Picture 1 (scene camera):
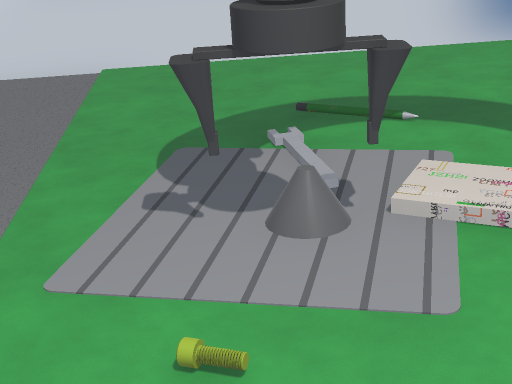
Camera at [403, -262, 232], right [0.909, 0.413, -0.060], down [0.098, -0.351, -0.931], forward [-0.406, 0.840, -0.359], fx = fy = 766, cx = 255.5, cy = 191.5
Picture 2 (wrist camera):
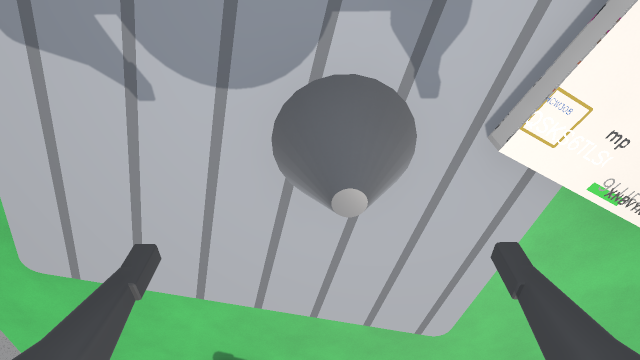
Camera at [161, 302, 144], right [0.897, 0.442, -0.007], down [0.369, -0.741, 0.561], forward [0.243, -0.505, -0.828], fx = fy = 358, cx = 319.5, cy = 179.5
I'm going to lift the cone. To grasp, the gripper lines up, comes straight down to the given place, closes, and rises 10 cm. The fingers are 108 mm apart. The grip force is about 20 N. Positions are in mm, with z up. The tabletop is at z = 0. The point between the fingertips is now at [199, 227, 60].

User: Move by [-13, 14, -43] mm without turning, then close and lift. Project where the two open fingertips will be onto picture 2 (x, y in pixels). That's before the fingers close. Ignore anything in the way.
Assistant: [174, 139] and [447, 137]

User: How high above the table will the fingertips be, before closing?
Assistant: 17 mm

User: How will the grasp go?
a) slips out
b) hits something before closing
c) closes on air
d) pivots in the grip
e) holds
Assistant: a
